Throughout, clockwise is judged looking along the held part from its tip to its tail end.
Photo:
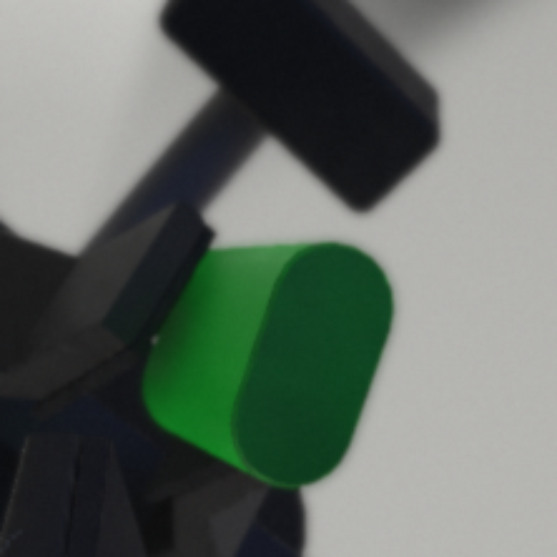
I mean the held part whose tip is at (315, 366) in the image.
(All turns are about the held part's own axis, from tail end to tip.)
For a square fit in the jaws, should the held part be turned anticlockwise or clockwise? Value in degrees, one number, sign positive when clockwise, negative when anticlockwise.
19
